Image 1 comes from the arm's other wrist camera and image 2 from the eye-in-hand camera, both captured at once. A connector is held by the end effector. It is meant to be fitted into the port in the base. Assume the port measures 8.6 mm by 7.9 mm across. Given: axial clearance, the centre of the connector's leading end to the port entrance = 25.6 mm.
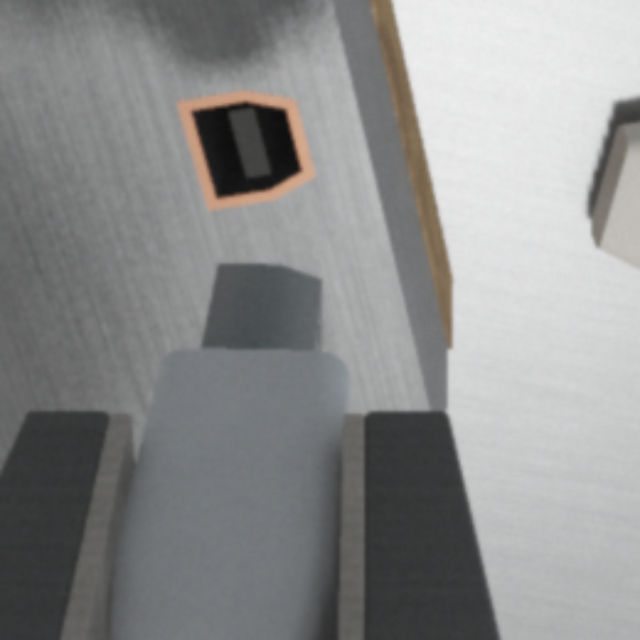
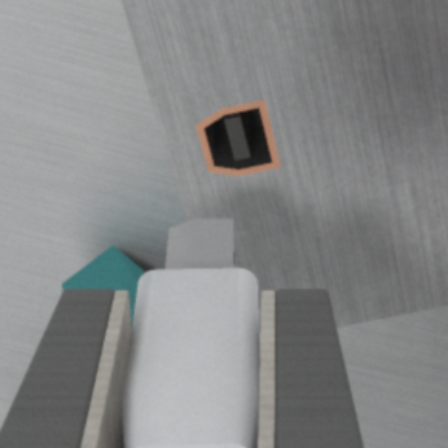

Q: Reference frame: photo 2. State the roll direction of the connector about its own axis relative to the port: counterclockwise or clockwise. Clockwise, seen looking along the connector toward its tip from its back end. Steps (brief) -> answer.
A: Across its tip, its midline runs from (170, 248) to (234, 247)
Matched to the port, that would run from (171, 253) to (233, 241)
So it's rolled about 12° clockwise
Answer: Clockwise
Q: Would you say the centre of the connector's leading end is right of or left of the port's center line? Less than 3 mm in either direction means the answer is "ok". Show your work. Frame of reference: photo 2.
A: Tip at (202, 247), port at (237, 141)
Gap along the axis ≈ 25.6 mm
Pushed straight in, it lands at (204, 145)
Its miss has a component of 33.0 px left
Scale that way ≈ 7.38 px/mm
Offset = 33.0 / 7.38 = 4.5 mm
Answer: Left
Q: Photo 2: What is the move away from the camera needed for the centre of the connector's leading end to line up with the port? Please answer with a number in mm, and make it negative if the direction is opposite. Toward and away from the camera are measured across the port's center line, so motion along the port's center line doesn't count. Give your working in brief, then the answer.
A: Photo 2: tip at (202, 247), port at (237, 141)
Photo 1: tip at (272, 309), port at (248, 147)
Let g be the gap along the axis, d the offset away from photo 2's camera, and s the offset to the right in photo 2
s ≈ -4.5 mm
In photo 2 it looks 12.1 mm out along the axis: 0.46 g + 0.89 d + 0.03 s = 12.1
In photo 1 it looks 10.9 mm out along the axis: 0.48 g - 0.86 d + 0.19 s = 10.9
Solving: g = 25.5 mm, d = 0.6 mm
Answer: -0.6
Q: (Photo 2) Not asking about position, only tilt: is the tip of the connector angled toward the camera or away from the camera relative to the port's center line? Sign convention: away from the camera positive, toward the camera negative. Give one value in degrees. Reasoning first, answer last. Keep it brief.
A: If it were straight, the connector would be seen about 33° from end-on
It's seen about 32° from end-on
Its back end leans 33 - 32 = 1° toward the camera, so its tip points away from the camera
Answer: 1
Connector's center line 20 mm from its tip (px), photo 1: (245, 490)
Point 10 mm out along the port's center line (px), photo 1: (235, 206)
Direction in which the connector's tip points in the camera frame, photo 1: [0.03, -0.51, 0.86]
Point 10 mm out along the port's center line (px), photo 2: (238, 177)
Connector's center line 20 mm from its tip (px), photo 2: (196, 355)
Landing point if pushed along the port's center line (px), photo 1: (301, 143)
